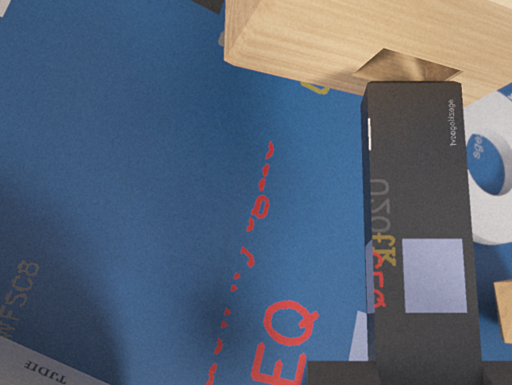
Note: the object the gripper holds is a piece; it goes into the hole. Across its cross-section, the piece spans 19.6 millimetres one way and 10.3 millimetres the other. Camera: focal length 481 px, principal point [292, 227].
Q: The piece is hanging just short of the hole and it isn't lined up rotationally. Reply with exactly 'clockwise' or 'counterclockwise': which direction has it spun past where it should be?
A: counterclockwise
